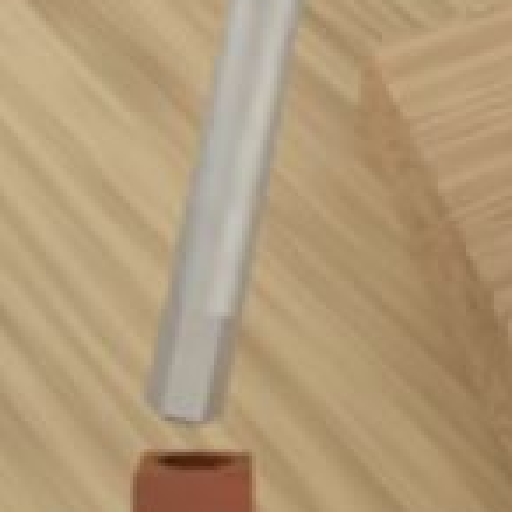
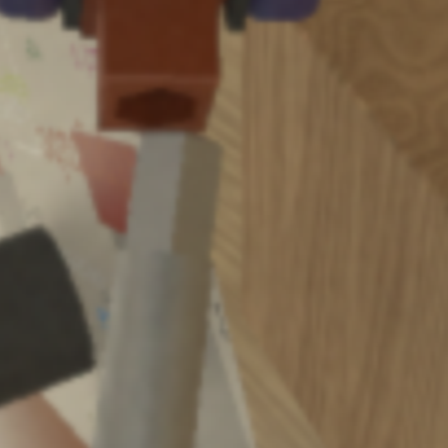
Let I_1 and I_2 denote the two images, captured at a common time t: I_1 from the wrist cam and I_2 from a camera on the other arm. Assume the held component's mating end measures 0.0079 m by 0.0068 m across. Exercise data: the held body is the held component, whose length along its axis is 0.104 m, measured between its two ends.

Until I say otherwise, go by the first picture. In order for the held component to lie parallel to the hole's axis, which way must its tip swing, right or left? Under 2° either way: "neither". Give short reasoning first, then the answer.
Tip at (182, 412)
30 mm back along its center line: (245, 95)
If it were straight, that would be at (194, 91)
The difference has a component of 50.2 px right
At about 9.49 px/mm, that's 50.2 / 9.49 = 5.3 mm
Its back end leans asin(5.3 / 30) = 10° that way, so its tip points left
Final answer: Right
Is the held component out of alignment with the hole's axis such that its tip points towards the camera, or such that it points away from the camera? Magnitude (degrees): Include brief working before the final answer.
If it were straight, the held component would be seen about 81° from end-on
It's seen about 73° from end-on
Its back end leans 81 - 73 = 8° towards the camera, so its tip points away from the camera
Final answer: Away, 8°
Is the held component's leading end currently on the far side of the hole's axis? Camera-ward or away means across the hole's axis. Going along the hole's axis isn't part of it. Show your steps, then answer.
The first picture: tip at (182, 412), hole at (195, 460)
The second picture: tip at (180, 141), hole at (156, 108)
Let g be the gap along the axis, d the offset away from the first picture's camera, and s the offset to the right in the first picture
s ≈ -1.4 mm
In the first picture it looks 3.9 mm out along the axis: 0.98 g + 0.18 d = 3.9
In the second picture it looks 1.9 mm across the axis (right is positive): 1.0 d - 0.08 s = 1.9
Solving: g = 3.7 mm, d = 1.8 mm
Final answer: Yes
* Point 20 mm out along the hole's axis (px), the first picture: (203, 230)
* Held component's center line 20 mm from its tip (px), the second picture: (150, 387)
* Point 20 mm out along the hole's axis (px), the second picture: (164, 340)
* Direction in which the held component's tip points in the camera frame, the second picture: [0.15, -0.92, 0.36]
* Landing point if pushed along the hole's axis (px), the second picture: (178, 101)
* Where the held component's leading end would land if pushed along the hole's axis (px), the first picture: (180, 456)
